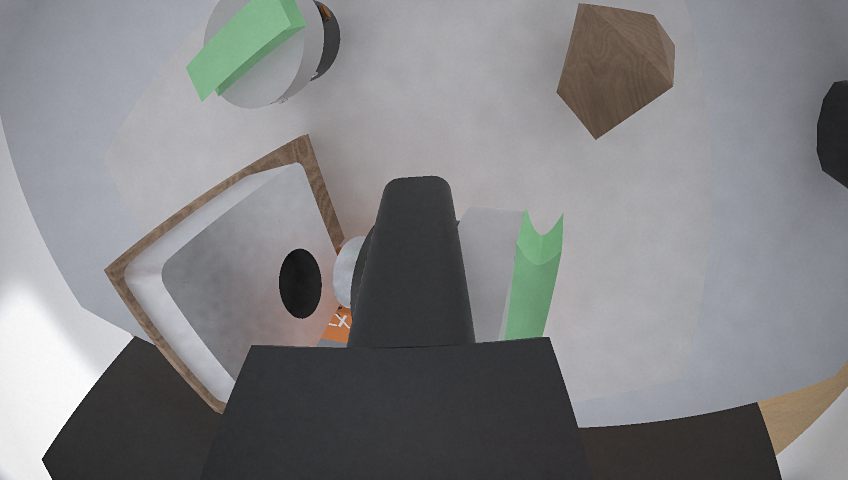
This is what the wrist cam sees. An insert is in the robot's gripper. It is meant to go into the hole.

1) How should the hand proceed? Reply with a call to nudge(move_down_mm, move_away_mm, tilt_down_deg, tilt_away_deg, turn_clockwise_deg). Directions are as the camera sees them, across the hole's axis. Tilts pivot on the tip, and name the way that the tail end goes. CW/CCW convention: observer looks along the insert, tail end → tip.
nudge(4.1, 2.9, -13, 2, 0)
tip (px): (353, 271)
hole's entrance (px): (302, 283)
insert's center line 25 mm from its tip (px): (415, 285)
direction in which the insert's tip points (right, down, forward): [-0.93, -0.15, 0.35]
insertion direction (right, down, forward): [-0.95, 0.08, 0.29]
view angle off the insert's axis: 59°
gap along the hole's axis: 26.5 mm
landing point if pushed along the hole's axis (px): (297, 273)
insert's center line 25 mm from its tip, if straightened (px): (417, 268)
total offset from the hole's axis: 5.0 mm
